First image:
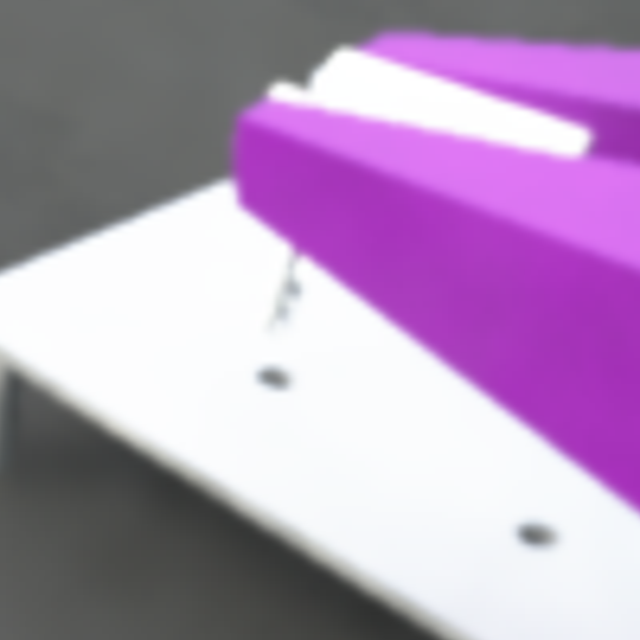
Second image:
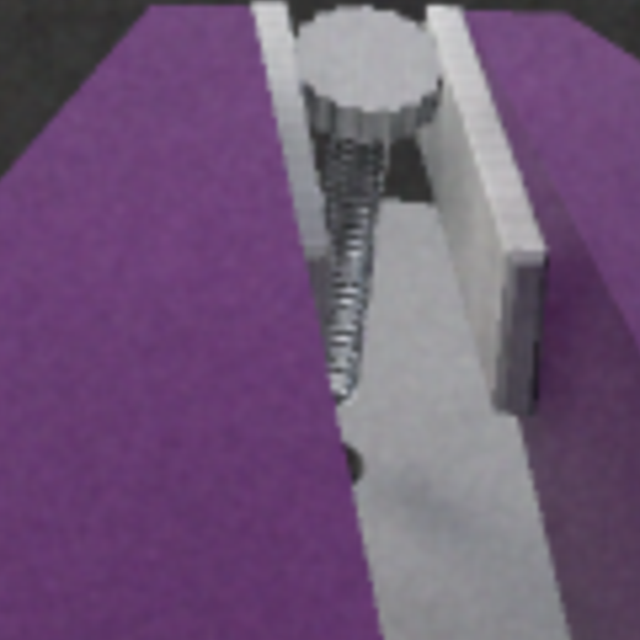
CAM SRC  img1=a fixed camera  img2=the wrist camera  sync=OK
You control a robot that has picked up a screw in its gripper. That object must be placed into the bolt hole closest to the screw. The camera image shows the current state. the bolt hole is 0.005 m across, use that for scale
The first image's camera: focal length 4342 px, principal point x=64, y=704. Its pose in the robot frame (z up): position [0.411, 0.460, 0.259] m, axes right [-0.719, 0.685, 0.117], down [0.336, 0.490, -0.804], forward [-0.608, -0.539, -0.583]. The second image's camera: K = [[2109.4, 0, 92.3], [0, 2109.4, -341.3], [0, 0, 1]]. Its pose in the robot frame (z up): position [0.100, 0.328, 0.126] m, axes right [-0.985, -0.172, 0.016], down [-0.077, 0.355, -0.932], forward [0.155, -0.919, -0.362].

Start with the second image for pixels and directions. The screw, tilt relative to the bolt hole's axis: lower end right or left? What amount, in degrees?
left, 2°
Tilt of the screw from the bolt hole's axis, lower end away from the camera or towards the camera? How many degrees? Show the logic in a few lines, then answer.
If it were straight, the screw would be seen about 50° from end-on
It's seen about 40° from end-on
Its back end leans 50 - 40 = 10° towards the camera, so its lower end points away from the camera
Final answer: away, 10°
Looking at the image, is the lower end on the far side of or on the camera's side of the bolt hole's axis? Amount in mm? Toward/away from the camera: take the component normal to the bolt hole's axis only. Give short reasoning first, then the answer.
The second image: lower end at x=330, y=385, bolt hole at x=329, y=463
The first image: lower end at x=270, y=328, bolt hole at x=275, y=377
Let g be the gap along the axis, d the offset away from the second image's camera, and s the offset to the right in the second image
s ≈ -0.3 mm
In the second image it looks 5.1 mm out along the axis: 0.75 g + 0.67 d = 5.1
In the first image it looks -1.4 mm across the axis (right is positive): -0.79 d + 0.61 s = -1.4
Solving: g = 5.4 mm, d = 1.5 mm
Final answer: far side, 1.5 mm
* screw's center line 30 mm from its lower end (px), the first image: x=357, y=101
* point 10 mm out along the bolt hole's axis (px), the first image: x=289, y=296
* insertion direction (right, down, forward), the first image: [-0.12, 0.80, 0.58]
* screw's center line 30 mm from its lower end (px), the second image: x=366, y=66
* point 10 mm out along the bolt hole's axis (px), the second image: x=337, y=348
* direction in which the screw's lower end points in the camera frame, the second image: [-0.02, 0.85, 0.53]
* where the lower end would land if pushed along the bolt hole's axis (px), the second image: x=326, y=447
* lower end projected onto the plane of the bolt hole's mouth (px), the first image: x=263, y=371
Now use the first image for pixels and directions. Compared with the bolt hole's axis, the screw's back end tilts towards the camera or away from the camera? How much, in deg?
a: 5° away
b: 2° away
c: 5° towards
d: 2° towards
c
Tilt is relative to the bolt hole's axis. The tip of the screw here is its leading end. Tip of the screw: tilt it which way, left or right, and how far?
9° to the right
